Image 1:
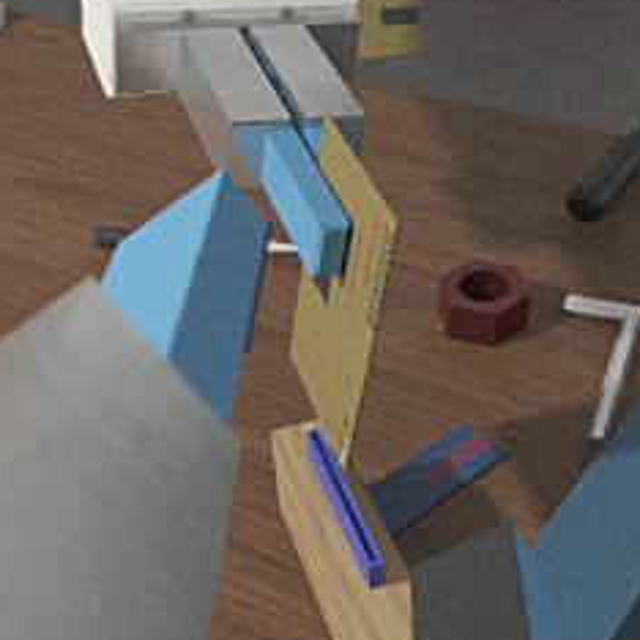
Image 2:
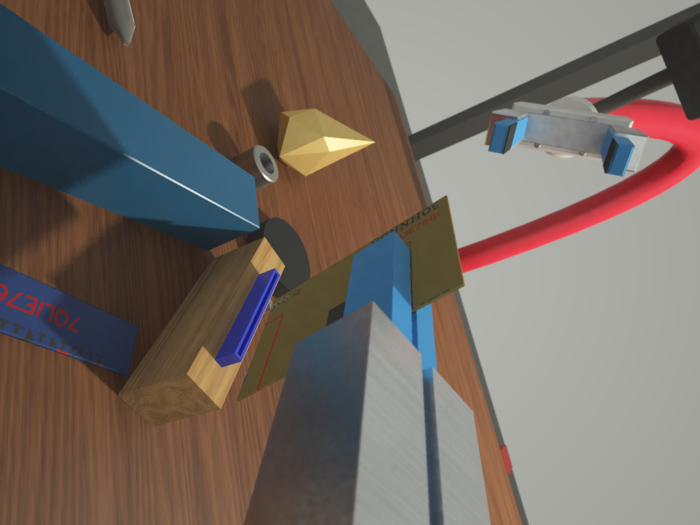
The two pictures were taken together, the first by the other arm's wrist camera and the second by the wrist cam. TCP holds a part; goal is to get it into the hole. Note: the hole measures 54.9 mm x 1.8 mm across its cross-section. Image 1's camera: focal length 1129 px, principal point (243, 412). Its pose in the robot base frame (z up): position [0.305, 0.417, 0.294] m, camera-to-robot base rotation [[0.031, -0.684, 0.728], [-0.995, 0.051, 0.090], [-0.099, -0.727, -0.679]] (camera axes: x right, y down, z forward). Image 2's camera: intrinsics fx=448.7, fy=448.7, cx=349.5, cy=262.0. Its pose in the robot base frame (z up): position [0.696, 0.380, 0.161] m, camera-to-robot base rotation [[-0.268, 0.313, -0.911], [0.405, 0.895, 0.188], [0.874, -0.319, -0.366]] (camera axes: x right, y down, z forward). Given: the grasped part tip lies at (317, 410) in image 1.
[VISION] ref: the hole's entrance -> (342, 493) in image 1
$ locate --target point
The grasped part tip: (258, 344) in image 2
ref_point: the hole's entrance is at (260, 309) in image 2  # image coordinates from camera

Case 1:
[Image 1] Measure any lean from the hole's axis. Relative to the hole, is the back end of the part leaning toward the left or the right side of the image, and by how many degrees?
Toward the right side, 10.5 degrees

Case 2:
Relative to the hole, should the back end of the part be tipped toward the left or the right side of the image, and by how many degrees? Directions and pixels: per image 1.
Toward the left side, 10.5 degrees

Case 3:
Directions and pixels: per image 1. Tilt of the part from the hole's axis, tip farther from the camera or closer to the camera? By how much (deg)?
0.3° closer

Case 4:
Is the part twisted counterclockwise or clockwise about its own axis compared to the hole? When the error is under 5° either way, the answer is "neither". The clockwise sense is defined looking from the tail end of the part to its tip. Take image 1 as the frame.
neither

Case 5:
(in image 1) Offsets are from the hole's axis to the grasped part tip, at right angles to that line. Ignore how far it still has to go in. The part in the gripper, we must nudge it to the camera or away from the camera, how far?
To the camera, 26 mm.
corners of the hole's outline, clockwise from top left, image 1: (312, 434), (317, 433), (377, 559), (371, 560)
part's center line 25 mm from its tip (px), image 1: (328, 348)
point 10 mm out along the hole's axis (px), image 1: (341, 469)
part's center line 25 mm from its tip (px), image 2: (306, 317)
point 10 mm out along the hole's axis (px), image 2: (278, 303)
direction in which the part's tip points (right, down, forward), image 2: [-0.78, 0.47, 0.40]
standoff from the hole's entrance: 10 mm
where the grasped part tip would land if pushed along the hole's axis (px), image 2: (238, 351)
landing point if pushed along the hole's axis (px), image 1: (318, 433)
